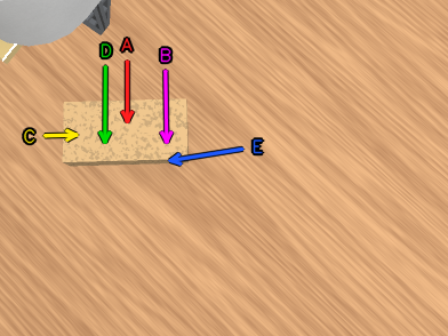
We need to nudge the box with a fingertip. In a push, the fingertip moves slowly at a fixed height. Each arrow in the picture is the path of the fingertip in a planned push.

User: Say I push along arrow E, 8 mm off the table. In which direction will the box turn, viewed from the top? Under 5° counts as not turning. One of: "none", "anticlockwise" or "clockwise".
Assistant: clockwise
